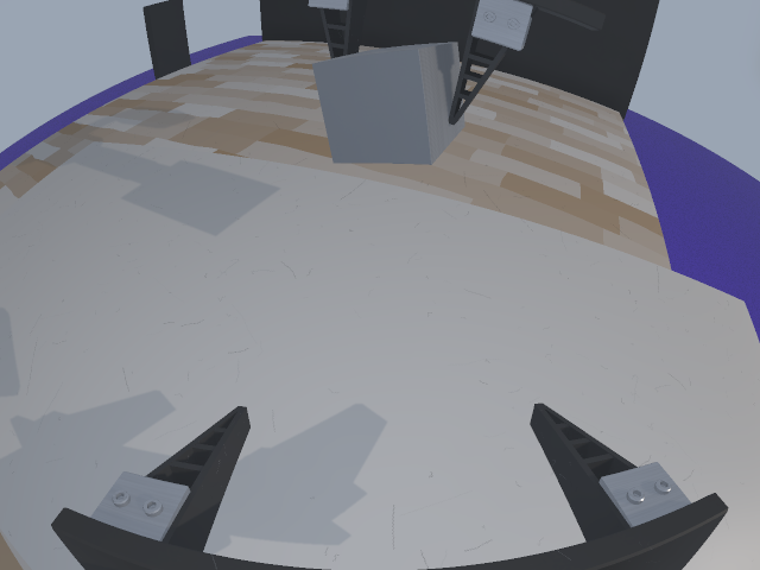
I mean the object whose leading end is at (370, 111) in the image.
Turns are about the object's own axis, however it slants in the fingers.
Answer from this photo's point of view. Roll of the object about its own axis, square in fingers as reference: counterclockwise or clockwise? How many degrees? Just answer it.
Counterclockwise, 19 degrees

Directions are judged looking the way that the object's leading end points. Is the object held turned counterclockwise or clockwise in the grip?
Clockwise

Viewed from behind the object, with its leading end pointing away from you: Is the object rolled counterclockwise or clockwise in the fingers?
Clockwise

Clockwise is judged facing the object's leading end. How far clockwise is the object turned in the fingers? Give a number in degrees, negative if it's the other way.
-19

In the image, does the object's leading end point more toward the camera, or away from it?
Toward
